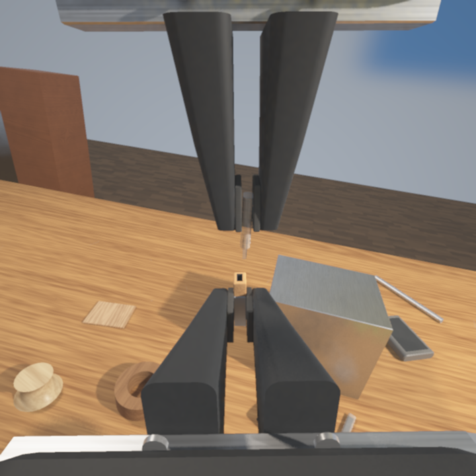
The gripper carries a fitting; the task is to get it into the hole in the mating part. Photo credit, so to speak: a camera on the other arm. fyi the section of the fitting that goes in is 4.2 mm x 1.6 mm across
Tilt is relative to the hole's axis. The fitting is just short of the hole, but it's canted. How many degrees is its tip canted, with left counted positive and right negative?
+3°
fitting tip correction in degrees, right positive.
3
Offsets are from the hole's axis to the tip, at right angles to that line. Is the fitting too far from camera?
Yes
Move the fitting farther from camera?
No
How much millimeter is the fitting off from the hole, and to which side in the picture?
1.8 mm to the right
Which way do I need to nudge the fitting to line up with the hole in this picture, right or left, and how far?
Left, 1.8 mm
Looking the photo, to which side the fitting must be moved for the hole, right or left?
Left
